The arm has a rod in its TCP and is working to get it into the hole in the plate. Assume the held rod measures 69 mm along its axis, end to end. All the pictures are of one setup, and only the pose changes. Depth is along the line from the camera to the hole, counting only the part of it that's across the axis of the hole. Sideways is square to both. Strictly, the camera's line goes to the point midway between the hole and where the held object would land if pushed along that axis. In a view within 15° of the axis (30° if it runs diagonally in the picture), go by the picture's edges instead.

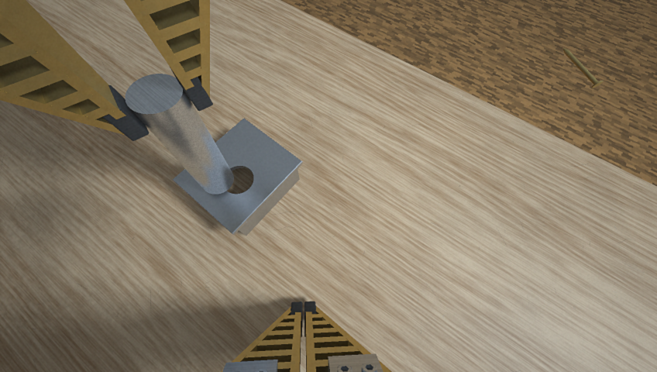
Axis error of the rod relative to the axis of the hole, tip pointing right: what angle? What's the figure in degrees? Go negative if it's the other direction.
-4
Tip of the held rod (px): (217, 179)
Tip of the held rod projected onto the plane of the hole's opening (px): (218, 181)
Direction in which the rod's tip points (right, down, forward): [-0.08, 0.42, 0.91]

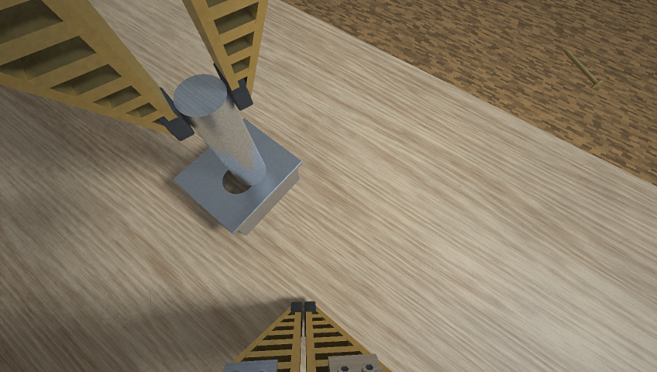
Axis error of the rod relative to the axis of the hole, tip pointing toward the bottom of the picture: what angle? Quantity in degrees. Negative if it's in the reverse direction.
-3
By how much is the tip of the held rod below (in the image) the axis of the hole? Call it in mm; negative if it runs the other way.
-5
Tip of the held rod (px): (250, 171)
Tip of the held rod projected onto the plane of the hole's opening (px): (251, 171)
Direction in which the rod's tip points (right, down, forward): [-0.03, 0.34, 0.94]

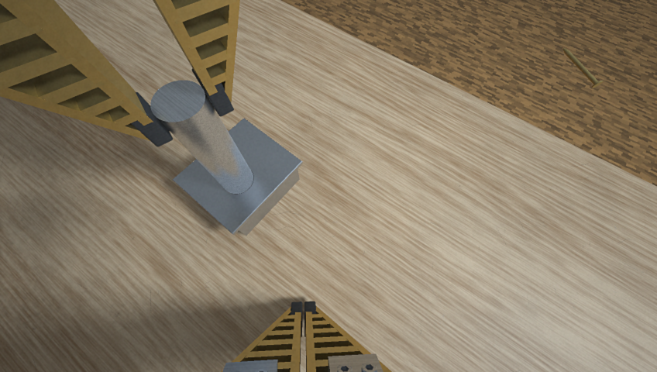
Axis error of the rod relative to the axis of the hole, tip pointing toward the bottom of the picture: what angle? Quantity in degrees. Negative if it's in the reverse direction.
0
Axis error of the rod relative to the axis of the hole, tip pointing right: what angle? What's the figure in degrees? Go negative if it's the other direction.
0
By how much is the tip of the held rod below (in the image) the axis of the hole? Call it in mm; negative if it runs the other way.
0
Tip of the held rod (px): (237, 179)
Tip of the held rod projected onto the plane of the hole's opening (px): (238, 179)
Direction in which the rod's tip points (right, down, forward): [-0.03, 0.38, 0.92]

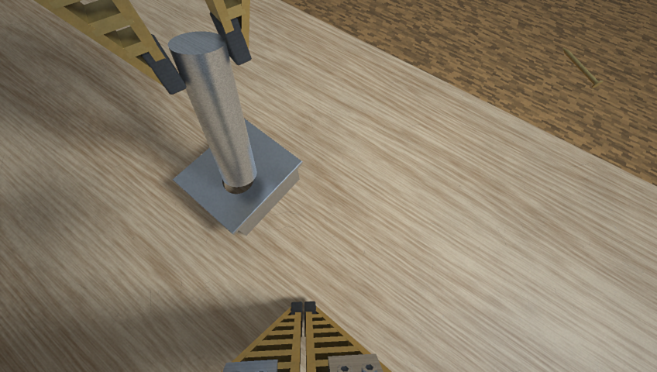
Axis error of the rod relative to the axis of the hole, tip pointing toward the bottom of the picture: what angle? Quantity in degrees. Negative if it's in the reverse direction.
16
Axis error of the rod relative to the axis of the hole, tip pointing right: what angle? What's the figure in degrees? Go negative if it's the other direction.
-2
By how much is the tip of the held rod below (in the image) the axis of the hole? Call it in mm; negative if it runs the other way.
2
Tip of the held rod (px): (239, 173)
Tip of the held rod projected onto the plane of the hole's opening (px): (245, 182)
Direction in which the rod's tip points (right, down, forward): [-0.06, 0.62, 0.78]

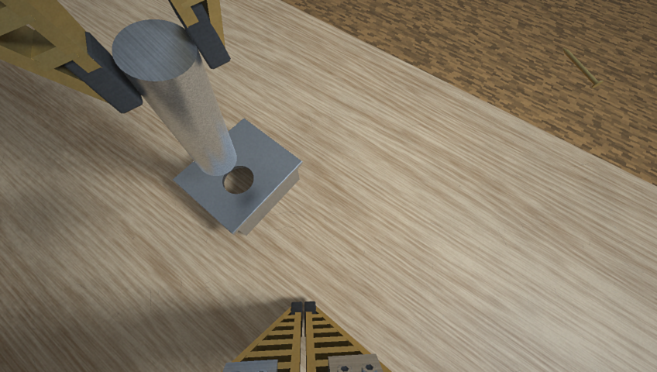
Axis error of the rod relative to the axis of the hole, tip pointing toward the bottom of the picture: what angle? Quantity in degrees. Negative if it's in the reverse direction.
-6
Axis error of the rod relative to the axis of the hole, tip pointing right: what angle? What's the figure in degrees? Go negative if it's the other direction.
-10
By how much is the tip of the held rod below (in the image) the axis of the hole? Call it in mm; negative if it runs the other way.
1
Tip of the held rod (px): (217, 158)
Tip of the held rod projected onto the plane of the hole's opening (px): (235, 181)
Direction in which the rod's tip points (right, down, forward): [-0.19, 0.28, 0.94]

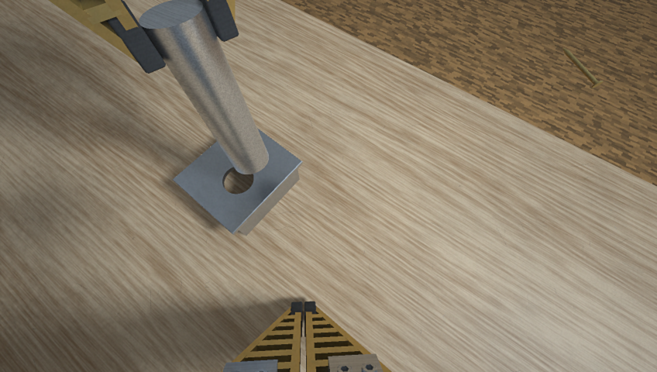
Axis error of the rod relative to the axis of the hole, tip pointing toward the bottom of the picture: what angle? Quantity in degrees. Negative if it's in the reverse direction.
10
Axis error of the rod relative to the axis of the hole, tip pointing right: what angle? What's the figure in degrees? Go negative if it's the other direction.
6
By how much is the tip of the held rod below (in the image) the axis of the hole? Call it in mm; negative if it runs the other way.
-1
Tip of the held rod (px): (251, 159)
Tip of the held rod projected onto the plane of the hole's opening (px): (261, 178)
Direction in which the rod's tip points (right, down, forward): [0.09, 0.54, 0.84]
